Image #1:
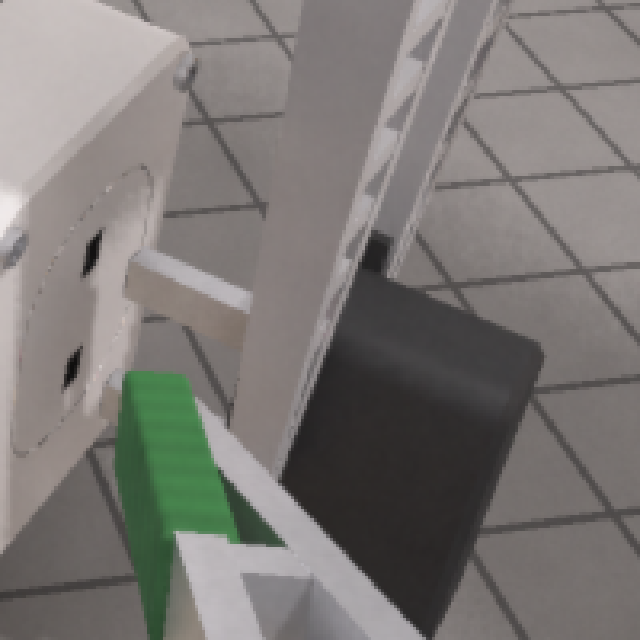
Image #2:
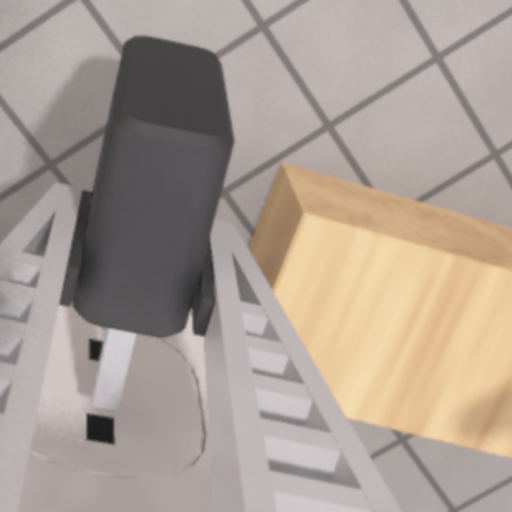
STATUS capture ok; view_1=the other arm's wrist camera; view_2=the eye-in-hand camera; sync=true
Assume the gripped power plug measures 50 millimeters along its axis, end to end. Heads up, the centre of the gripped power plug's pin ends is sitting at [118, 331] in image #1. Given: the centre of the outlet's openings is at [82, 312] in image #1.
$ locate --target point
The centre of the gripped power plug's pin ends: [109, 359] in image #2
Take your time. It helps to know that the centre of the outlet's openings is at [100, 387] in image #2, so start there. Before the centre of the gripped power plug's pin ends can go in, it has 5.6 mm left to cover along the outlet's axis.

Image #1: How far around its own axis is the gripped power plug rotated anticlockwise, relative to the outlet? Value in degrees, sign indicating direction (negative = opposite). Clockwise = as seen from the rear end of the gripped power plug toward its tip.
-3

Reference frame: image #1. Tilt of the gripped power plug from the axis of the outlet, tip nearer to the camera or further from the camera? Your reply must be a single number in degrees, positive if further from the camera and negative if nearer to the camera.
-1

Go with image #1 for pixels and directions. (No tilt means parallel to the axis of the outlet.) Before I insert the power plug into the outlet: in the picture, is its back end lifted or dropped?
Lifted

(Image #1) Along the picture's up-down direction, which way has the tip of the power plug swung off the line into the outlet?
Downward
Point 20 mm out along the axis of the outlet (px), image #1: [214, 381]
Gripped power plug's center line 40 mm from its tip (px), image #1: [406, 469]
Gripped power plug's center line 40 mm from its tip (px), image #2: [161, 138]
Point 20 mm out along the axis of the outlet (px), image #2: [128, 284]
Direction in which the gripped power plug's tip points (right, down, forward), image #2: [-0.22, 0.92, 0.33]
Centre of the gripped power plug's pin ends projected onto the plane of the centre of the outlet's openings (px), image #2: [101, 387]
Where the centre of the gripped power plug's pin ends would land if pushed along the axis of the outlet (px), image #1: [81, 313]
